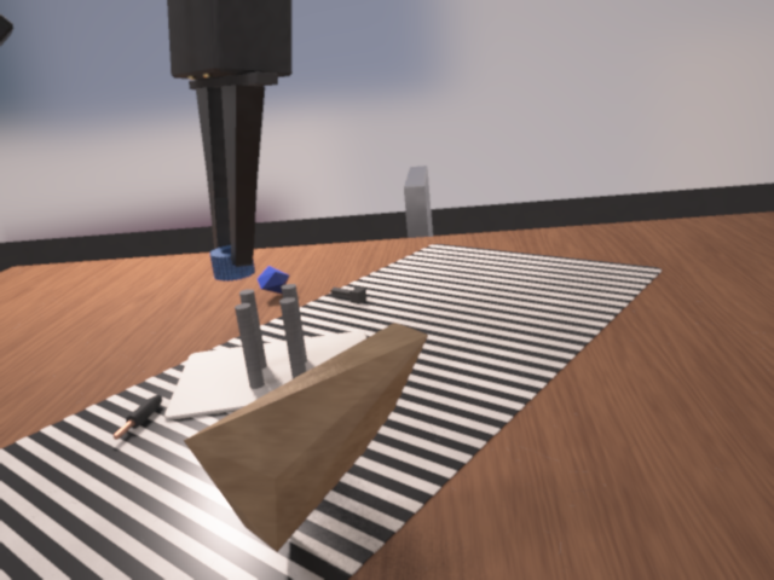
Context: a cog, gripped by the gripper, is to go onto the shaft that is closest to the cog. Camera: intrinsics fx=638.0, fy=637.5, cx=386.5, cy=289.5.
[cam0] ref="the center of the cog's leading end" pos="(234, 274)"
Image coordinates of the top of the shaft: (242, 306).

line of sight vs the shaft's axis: 71.1°
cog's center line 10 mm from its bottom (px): (232, 260)
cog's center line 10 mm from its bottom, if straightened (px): (232, 259)
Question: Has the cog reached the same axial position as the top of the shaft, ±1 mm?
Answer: no
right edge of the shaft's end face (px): (250, 304)
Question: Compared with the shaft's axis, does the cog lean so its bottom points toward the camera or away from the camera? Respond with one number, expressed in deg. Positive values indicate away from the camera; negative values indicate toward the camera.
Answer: 2.0
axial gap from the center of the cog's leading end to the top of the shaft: 20.6 mm
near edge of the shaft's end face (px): (243, 308)
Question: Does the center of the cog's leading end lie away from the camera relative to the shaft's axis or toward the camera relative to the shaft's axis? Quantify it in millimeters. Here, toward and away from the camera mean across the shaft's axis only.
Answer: Hard to tell from this view: probably between 0.0 mm and 11.0 mm away. I'd look again from closer, or from another side.
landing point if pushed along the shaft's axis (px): (240, 303)
